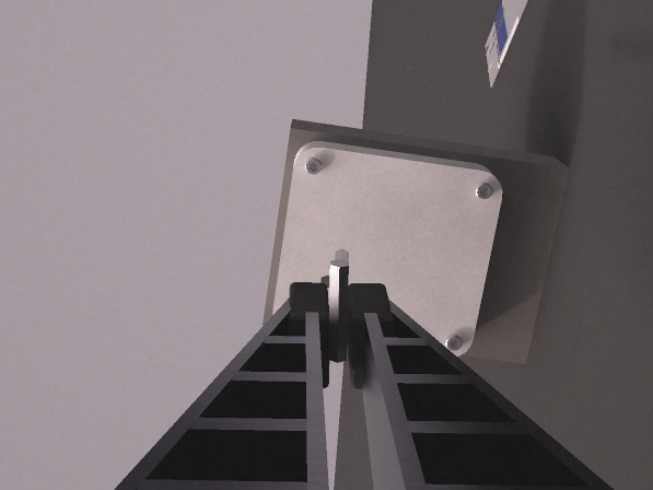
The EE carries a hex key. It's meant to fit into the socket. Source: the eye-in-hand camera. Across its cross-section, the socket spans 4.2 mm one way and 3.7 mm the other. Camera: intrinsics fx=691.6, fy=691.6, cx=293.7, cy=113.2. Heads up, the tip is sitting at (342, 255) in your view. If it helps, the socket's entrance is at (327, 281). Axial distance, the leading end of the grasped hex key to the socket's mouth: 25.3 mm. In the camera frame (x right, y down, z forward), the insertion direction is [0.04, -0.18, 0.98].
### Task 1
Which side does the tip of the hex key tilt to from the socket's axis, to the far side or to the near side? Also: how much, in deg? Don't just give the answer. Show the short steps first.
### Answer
If it were straight, the hex key would be seen about 22° from end-on
It's seen about 21° from end-on
Its back end leans 22 - 21 = 1° to the near side, so its tip points to the far side
So: 1 deg to the far side
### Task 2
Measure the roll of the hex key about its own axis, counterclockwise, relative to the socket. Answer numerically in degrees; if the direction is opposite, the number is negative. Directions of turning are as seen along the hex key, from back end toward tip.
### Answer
7
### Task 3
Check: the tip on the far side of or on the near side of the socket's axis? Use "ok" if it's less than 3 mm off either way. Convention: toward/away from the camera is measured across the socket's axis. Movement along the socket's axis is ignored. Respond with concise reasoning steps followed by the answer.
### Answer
Tip at (342, 255), socket at (327, 281)
Gap along the axis ≈ 25.3 mm
Pushed straight in, it lands at (339, 220)
Its miss has a component of 60.7 px to the near side
Scale that way ≈ 3.33 px/mm
Offset = 60.7 / 3.33 = 18.2 mm
So: Near side
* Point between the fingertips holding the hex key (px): (336, 314)
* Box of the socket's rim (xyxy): [320, 275, 334, 288]
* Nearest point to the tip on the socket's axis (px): (328, 324)
